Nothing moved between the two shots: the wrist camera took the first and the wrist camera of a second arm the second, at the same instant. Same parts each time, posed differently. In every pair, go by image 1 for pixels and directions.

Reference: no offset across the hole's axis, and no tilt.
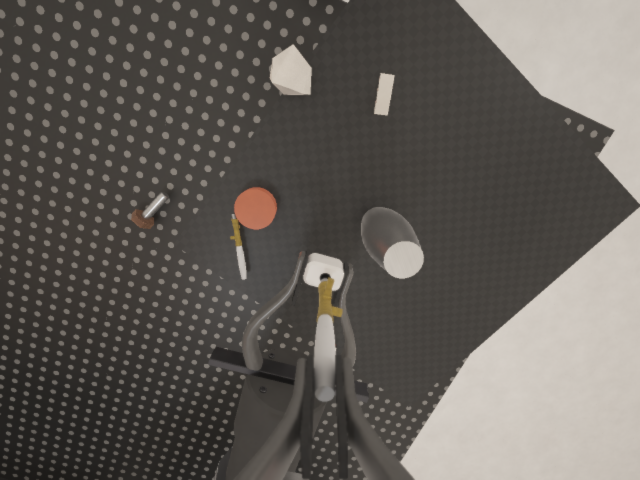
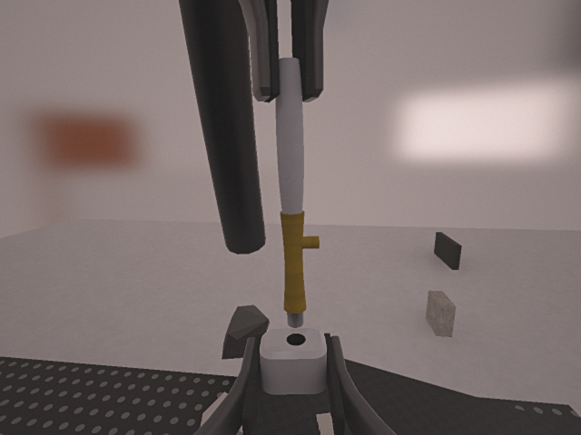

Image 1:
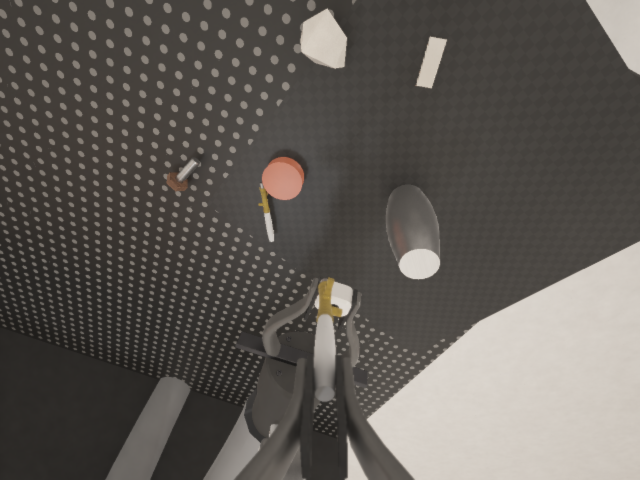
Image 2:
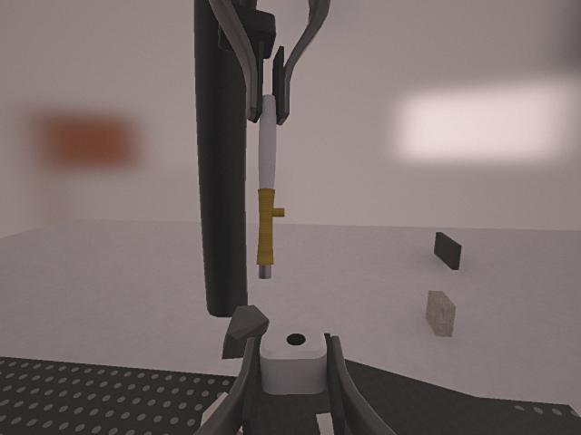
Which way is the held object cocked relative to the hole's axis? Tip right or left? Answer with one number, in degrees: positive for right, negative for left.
-5
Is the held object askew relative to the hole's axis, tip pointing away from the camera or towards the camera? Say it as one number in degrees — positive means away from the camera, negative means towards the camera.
18

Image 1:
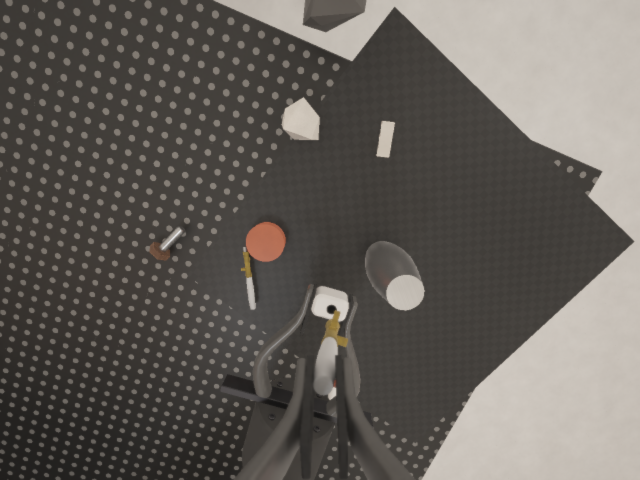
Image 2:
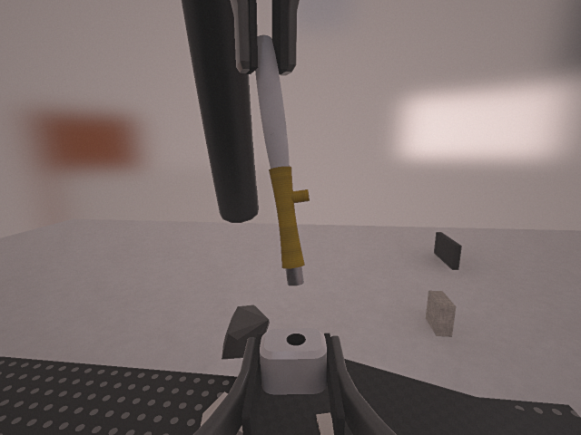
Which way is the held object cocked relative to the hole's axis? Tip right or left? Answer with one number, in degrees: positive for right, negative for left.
2
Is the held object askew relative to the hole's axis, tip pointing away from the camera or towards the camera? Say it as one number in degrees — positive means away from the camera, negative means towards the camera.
14

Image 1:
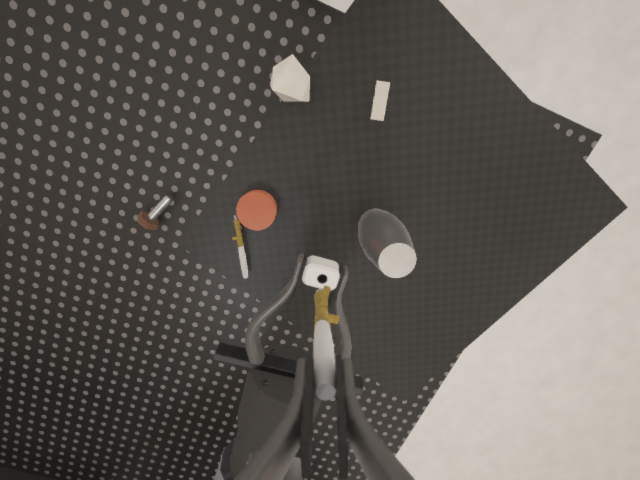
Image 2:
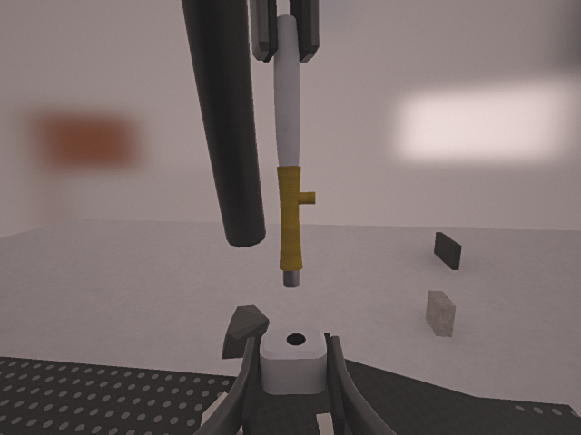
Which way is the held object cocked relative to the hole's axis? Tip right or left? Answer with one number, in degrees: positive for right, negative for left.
-2
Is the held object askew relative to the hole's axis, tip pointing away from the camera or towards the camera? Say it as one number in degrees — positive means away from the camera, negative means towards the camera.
6

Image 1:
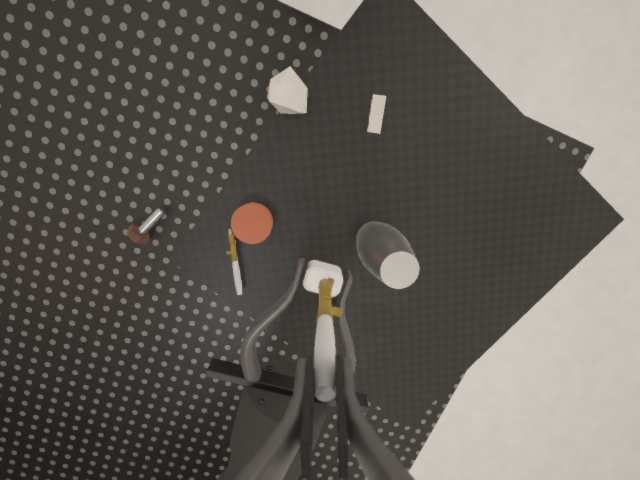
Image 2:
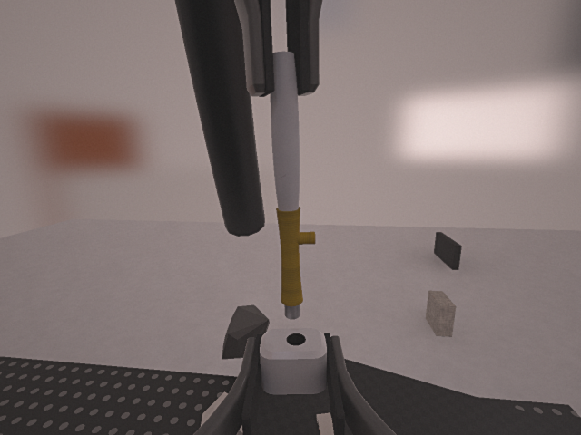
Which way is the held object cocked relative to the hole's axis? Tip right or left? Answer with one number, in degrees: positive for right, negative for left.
2
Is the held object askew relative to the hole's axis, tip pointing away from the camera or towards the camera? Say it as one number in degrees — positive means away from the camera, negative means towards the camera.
-4

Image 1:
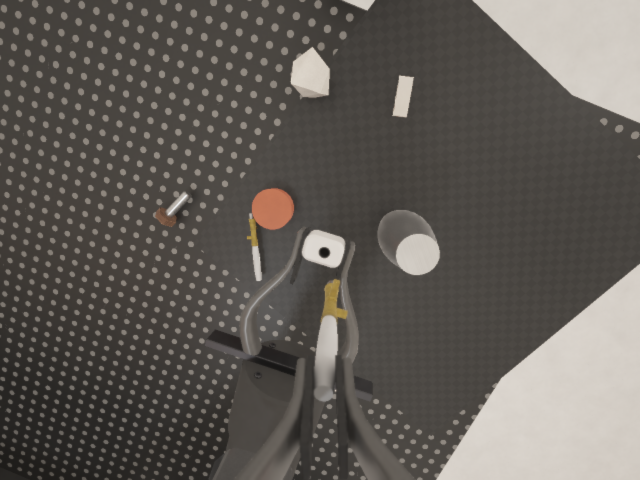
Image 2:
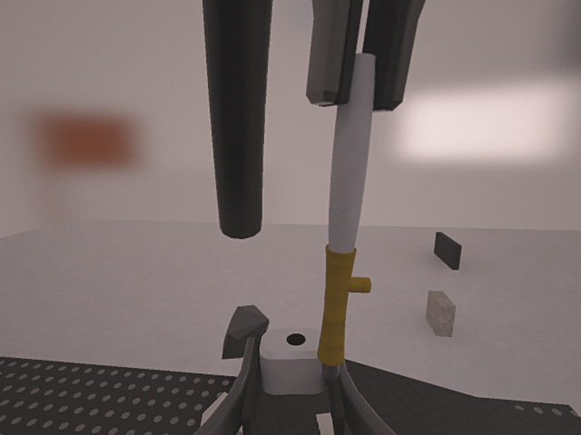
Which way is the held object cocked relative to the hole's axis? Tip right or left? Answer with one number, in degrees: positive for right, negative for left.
-4
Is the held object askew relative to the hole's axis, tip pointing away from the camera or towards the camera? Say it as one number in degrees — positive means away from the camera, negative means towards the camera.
-4
